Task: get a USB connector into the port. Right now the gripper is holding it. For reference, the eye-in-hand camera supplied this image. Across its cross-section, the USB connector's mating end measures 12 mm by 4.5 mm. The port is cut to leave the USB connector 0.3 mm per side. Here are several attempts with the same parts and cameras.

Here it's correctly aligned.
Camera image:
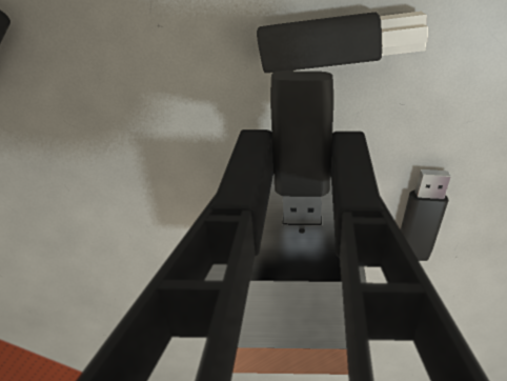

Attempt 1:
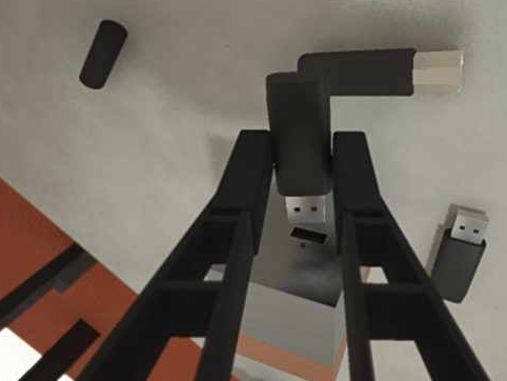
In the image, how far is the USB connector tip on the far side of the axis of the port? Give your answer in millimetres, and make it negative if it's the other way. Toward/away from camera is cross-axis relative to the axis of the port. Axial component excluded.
-4.6
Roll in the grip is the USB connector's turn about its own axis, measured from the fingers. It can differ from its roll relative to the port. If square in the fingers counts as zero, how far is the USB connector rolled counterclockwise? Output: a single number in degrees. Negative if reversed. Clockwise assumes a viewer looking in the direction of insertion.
0
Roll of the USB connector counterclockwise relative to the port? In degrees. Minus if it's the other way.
20
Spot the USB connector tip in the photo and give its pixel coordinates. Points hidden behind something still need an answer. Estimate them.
(306, 218)
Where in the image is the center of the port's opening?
(308, 235)
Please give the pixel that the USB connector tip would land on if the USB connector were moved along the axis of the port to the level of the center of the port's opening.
(307, 244)
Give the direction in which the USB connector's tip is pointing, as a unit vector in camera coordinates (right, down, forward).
[0.05, 0.84, 0.53]

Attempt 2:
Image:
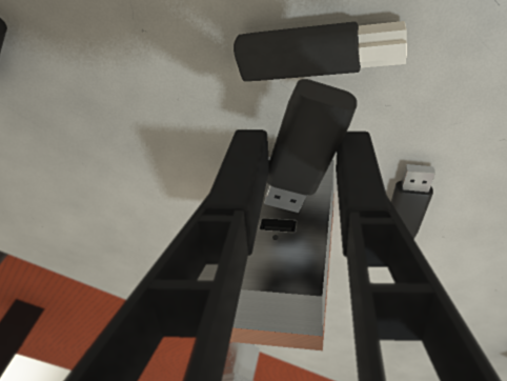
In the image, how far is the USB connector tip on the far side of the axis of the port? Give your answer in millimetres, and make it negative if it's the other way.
0.4
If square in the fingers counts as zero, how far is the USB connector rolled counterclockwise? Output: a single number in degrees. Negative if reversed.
-4
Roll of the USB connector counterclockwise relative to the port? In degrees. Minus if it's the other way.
1
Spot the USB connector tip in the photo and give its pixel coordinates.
(282, 203)
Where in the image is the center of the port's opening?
(278, 225)
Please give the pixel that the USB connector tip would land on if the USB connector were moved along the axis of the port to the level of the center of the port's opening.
(284, 223)
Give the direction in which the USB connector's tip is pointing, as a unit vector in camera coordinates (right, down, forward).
[-0.29, 0.64, 0.71]

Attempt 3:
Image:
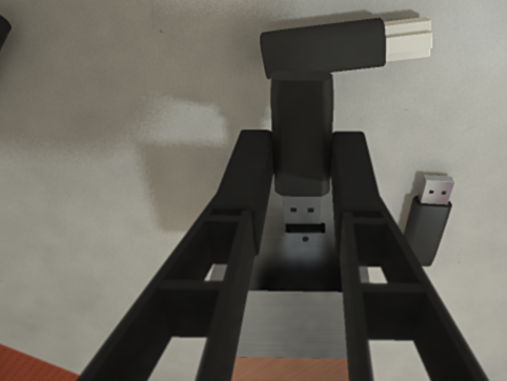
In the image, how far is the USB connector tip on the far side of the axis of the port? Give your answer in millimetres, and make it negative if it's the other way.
2.1
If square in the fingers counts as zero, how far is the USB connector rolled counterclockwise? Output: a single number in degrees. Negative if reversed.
0
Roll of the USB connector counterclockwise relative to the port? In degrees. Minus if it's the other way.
0
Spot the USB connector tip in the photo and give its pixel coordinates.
(302, 219)
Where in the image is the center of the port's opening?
(305, 227)
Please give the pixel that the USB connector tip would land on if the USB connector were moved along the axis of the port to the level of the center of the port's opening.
(302, 223)
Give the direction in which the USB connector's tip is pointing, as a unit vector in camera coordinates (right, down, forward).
[-0.01, 0.86, 0.51]

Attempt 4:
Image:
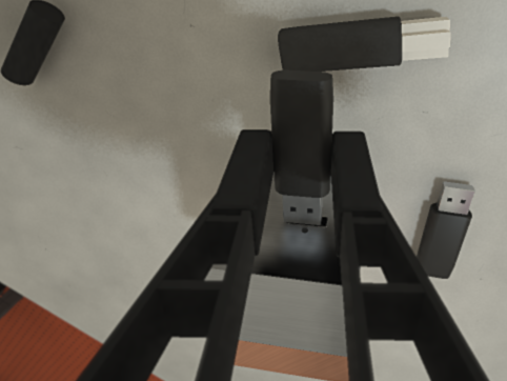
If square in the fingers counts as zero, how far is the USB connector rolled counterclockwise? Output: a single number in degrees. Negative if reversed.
-7
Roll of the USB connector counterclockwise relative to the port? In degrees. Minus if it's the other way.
1
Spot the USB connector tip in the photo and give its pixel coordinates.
(302, 219)
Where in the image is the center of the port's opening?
(307, 220)
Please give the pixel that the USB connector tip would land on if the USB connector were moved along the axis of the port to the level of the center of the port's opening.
(302, 220)
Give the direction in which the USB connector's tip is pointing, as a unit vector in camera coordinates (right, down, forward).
[-0.01, 0.86, 0.51]

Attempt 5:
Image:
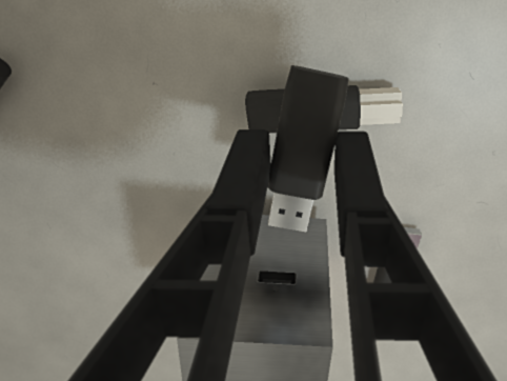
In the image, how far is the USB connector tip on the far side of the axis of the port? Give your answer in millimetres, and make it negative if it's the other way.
-0.8
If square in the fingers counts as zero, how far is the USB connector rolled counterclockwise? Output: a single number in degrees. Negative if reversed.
1
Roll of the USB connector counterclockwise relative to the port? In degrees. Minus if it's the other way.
0
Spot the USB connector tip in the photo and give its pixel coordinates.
(287, 225)
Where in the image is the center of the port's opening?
(277, 277)
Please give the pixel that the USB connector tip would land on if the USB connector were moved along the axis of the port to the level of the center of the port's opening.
(284, 279)
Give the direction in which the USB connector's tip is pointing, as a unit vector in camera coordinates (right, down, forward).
[-0.21, 0.92, 0.33]

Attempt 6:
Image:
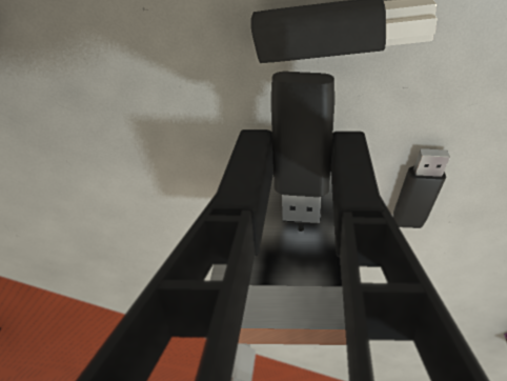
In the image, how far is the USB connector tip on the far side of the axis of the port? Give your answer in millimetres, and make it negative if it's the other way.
-2.3
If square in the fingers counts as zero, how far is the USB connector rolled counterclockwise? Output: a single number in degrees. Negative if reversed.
-4
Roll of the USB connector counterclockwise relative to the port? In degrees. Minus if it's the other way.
-4
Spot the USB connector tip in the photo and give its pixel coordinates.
(301, 217)
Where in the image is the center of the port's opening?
(301, 215)
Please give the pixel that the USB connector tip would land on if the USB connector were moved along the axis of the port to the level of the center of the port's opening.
(301, 221)
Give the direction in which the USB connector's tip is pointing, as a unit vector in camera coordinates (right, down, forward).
[-0.03, 0.83, 0.55]

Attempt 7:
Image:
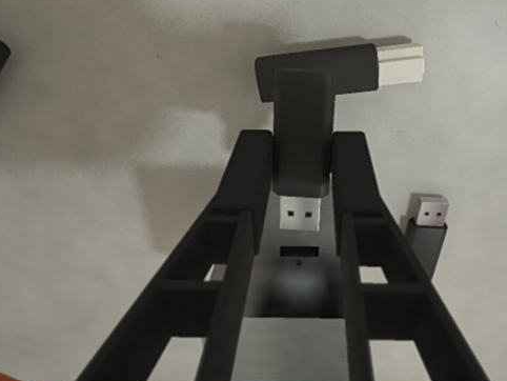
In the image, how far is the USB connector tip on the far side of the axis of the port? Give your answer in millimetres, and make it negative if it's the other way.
1.5
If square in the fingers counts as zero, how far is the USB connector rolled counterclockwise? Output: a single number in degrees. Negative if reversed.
-3
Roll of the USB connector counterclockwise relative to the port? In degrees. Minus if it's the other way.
-3
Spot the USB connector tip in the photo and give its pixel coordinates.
(299, 226)
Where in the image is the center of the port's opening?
(299, 251)
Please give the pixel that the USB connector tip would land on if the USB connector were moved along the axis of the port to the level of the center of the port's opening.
(299, 248)
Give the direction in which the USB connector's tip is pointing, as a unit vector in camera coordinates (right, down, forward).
[-0.04, 0.94, 0.34]
